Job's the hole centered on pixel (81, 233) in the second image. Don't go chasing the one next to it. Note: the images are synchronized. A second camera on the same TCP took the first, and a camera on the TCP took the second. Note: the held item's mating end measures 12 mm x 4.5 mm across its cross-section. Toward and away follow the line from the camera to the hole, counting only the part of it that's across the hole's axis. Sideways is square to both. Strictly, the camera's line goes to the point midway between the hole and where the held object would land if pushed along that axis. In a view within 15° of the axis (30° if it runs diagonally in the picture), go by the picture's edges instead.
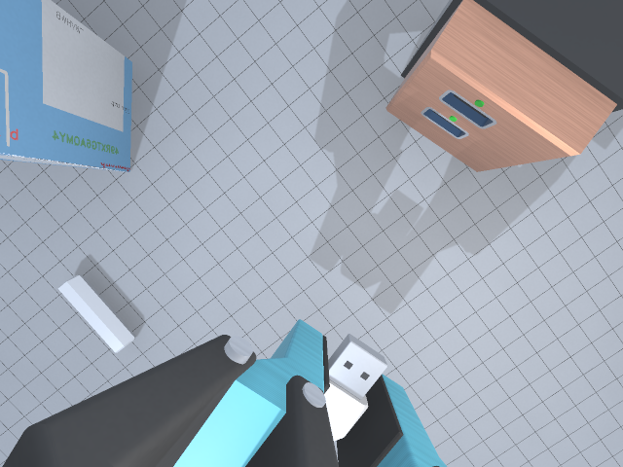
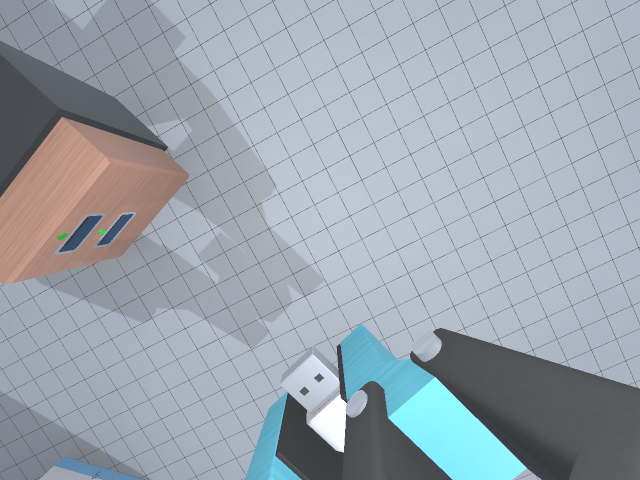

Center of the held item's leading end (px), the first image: (368, 349)
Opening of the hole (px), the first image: (466, 110)
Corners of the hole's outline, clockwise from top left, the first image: (441, 99), (450, 91), (494, 121), (481, 127)
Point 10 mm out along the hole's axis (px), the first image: (442, 145)
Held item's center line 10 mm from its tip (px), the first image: (346, 377)
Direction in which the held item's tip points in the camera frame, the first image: [0.57, -0.81, -0.12]
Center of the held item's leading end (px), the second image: (296, 364)
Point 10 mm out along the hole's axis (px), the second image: (110, 259)
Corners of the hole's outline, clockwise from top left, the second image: (87, 216), (103, 215), (75, 249), (57, 252)
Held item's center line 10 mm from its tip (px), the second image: (323, 390)
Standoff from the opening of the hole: 63.7 mm
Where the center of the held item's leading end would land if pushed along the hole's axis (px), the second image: (107, 194)
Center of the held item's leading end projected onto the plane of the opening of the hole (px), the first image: (516, 139)
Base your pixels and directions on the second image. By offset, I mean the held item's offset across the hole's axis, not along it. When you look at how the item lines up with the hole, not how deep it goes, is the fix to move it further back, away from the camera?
Yes
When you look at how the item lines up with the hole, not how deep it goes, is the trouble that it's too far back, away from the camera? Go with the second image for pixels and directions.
No
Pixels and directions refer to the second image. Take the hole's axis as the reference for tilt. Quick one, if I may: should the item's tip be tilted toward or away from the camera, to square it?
Away
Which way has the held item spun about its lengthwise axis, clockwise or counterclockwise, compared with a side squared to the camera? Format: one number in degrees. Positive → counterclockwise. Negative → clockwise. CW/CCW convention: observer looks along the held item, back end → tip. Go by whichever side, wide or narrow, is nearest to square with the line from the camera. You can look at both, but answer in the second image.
+26
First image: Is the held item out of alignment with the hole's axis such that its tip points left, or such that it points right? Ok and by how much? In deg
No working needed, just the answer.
2 deg right
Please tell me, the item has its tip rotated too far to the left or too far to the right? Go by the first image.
Too far to the right.
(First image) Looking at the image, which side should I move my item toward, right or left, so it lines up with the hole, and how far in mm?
Left, 13.4 mm
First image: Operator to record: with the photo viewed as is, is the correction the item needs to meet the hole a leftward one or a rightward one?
Leftward
